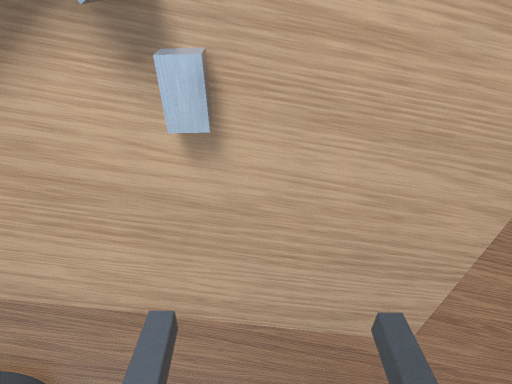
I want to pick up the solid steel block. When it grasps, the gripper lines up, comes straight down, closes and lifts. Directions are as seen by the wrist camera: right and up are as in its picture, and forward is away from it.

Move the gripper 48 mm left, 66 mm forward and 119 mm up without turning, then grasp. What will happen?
It's held firmly, and lifts cleanly.
